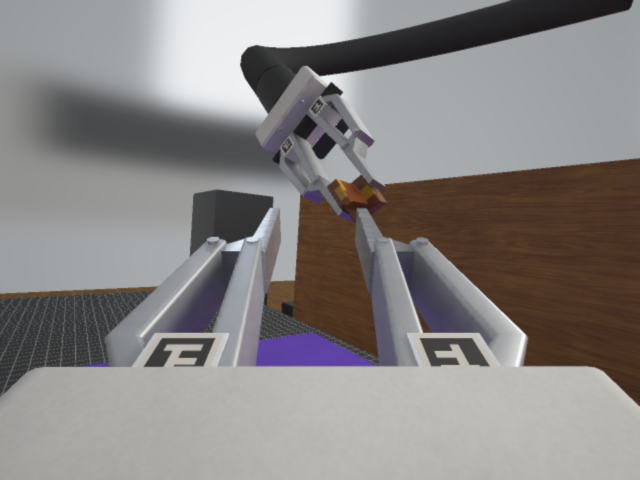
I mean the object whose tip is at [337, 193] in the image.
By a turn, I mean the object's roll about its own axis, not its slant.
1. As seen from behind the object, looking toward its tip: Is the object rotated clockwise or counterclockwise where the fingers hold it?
Counterclockwise

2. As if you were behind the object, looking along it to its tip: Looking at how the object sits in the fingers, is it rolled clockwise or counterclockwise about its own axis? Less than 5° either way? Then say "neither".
Counterclockwise

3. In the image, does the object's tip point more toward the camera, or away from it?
Toward
